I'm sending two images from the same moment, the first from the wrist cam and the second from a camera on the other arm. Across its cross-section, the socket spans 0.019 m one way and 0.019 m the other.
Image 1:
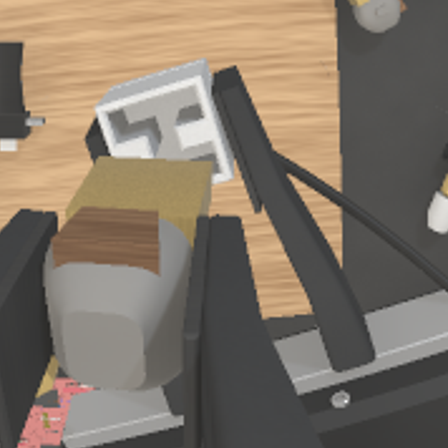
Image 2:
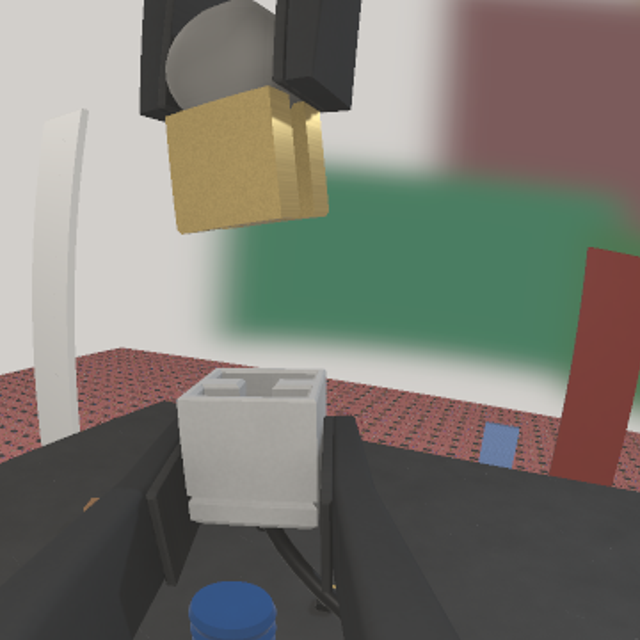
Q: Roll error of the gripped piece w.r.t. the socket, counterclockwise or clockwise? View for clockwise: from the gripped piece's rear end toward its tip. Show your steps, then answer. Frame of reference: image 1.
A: Across its tip, its midline runs from (106, 204) to (209, 210)
Matched to the socket, that would run from (109, 218) to (207, 195)
So it's rolled about 18° clockwise
Answer: Clockwise
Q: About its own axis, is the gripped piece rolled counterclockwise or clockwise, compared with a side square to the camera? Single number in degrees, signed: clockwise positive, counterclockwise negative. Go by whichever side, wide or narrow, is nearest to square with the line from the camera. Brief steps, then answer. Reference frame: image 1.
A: Across its tip, its midline runs from (106, 204) to (209, 210)
Square to the camera, that would run from (108, 188) to (206, 225)
So it's rolled about 20° counterclockwise
Answer: -20
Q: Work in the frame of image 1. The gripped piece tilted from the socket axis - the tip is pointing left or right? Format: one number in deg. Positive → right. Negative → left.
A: 2
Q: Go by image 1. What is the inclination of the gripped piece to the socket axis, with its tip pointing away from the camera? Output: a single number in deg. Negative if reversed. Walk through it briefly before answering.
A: Tip at (157, 207)
30 mm back along its center line: (117, 312)
If it were straight, that would be at (133, 293)
The difference has a component of 24.0 px away from the camera
At about 6.53 px/mm, that's 24.0 / 6.53 = 3.7 mm
Its rear end leans asin(3.7 / 30) = 7° that way, so its tip points toward the camera
Answer: -7
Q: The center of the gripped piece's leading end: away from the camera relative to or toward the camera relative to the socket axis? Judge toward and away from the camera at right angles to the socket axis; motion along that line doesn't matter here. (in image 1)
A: Away
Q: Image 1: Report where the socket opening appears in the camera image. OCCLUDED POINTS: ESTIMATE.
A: (163, 144)
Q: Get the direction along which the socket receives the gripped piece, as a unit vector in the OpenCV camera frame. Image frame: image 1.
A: [0.00, -0.39, 0.92]
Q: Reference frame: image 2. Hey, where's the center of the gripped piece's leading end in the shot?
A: (256, 223)
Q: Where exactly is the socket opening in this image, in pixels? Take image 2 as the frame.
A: (258, 381)
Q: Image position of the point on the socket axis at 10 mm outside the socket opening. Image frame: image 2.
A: (257, 326)
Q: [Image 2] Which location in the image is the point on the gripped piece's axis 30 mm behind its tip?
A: (240, 56)
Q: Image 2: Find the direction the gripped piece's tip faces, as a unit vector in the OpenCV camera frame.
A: [0.09, 0.92, 0.37]
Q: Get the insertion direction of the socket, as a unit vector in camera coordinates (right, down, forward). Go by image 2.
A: [-0.01, 0.95, 0.30]
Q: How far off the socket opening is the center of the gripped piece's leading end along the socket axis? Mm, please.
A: 27.8 mm
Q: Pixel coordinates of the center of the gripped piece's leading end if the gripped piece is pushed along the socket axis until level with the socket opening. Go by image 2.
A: (259, 385)
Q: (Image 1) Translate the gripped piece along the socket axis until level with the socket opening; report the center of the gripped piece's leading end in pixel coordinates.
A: (171, 157)
